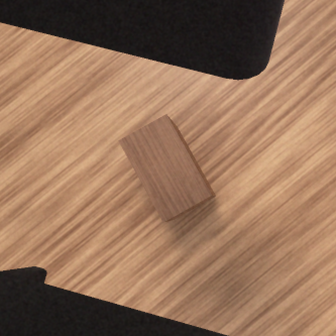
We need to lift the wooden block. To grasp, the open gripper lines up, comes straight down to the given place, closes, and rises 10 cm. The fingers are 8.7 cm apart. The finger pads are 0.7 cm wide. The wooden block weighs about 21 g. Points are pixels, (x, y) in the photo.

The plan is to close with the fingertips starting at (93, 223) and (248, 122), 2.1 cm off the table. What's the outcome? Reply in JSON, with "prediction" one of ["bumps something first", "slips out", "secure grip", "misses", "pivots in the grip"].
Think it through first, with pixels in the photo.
Way in: clear.
The fingers overlap it by 1.3 cm from their tips.
Width at the pads: 2.4 cm
Once gripped, the pads press on it head-on.
Weight: about 21 g
Center of mass: (170, 170), 0.2 cm horizontally from the middle of where it's gripped
The pads can hold that.
Answer: {"prediction": "secure grip"}
